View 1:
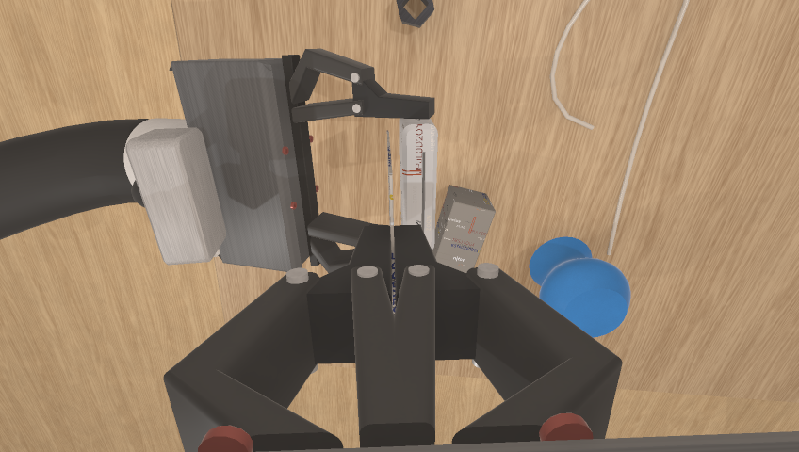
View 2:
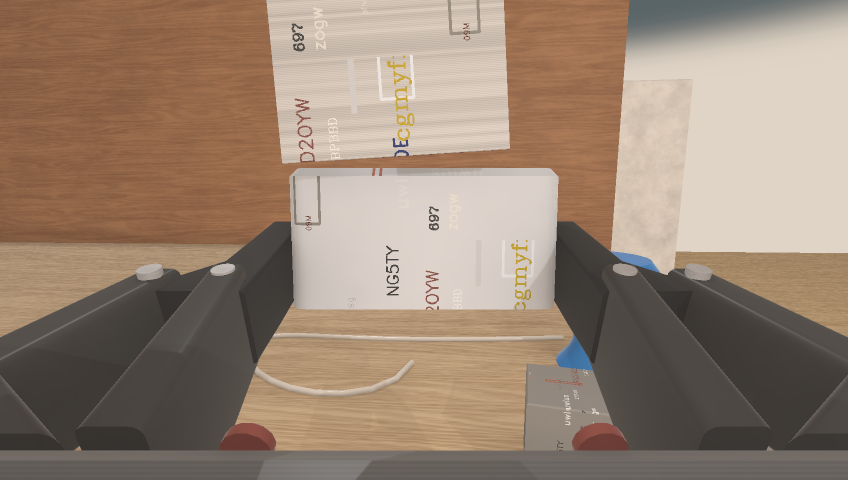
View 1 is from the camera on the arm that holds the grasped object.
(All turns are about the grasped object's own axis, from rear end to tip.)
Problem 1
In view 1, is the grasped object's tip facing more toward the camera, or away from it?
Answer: away
